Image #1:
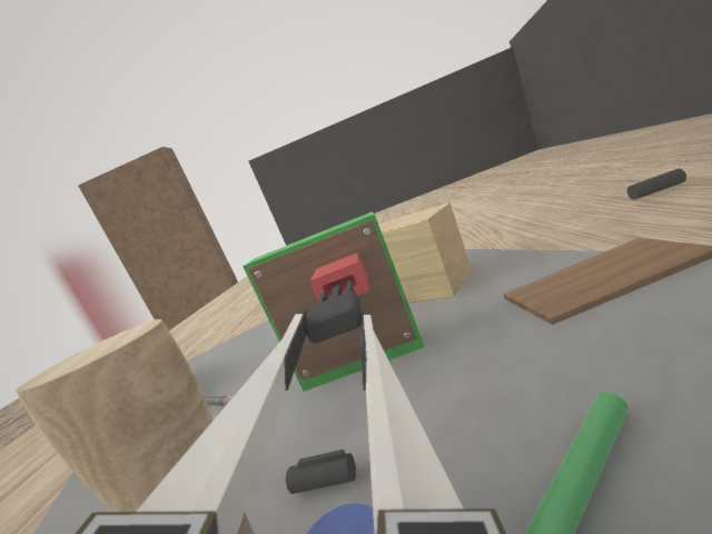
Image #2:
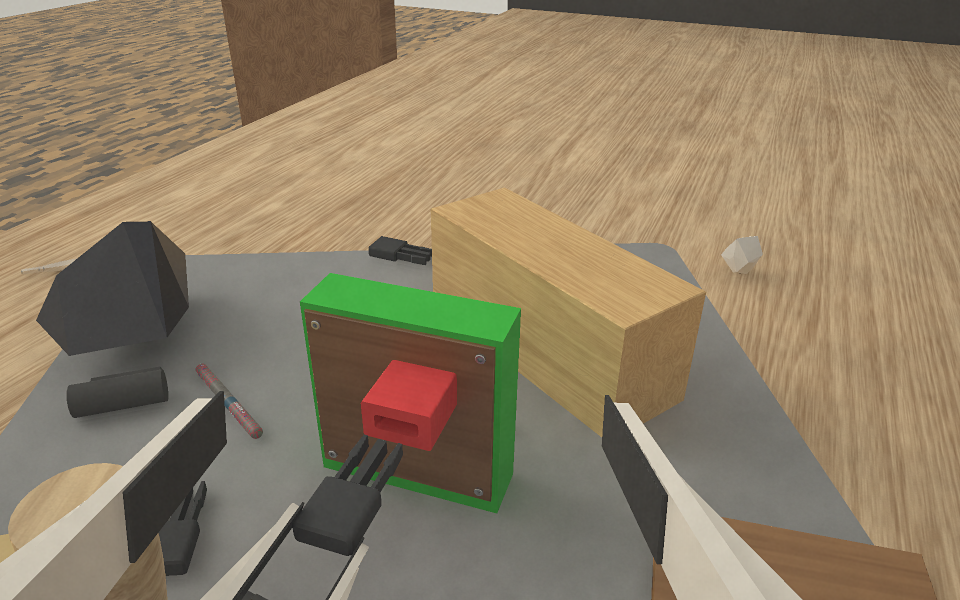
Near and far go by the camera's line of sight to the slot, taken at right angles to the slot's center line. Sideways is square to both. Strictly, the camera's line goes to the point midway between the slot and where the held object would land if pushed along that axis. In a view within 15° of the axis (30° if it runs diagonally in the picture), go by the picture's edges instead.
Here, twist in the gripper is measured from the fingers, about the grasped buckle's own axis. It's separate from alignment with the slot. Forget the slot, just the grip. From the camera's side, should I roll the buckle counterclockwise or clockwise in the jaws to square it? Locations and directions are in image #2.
clockwise
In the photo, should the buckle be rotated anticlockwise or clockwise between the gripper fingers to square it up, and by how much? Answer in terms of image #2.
It should be rotated 22° clockwise between the fingers.
